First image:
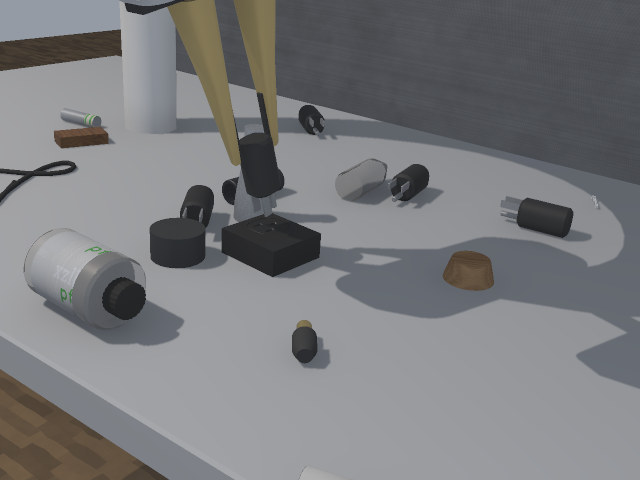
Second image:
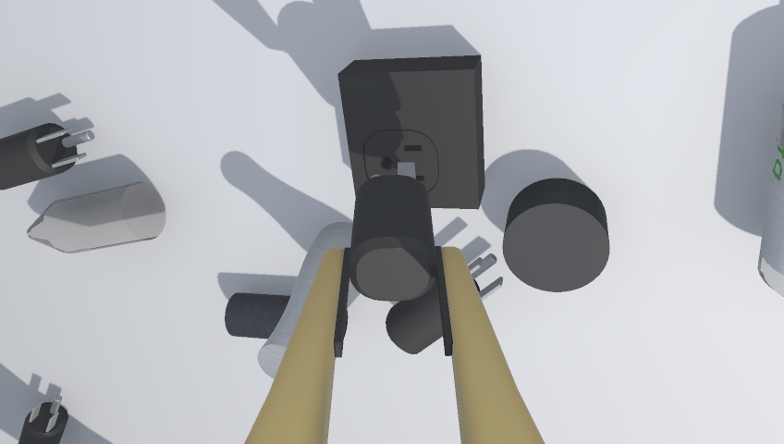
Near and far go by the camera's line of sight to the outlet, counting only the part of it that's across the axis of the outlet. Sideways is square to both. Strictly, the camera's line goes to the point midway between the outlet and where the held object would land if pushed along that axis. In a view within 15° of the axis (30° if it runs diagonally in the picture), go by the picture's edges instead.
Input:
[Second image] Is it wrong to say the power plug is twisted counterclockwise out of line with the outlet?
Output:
Yes
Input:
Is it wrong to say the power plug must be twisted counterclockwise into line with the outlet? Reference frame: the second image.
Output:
No
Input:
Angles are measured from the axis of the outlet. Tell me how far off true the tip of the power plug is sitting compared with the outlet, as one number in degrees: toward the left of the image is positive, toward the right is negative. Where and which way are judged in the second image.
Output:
14°
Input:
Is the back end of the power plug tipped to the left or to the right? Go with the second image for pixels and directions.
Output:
right
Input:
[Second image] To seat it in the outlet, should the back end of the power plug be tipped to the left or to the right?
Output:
left
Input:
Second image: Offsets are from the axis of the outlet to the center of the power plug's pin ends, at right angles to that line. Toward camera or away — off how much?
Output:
0.9 mm away from the camera.
